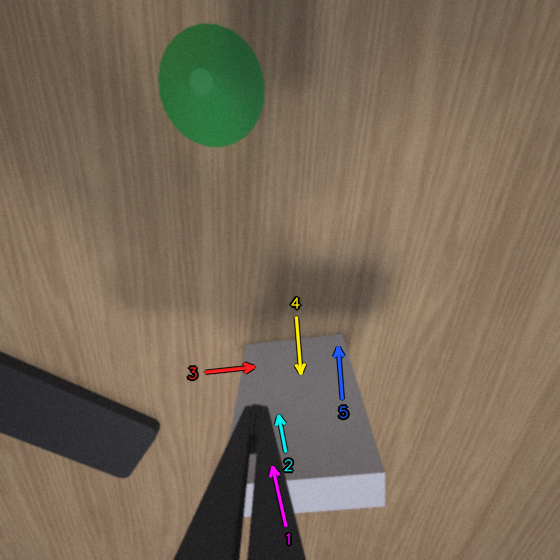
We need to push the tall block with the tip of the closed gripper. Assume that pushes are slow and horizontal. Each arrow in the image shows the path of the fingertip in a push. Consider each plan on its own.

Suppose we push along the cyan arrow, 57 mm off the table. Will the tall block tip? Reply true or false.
true

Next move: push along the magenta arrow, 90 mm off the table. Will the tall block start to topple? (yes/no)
yes
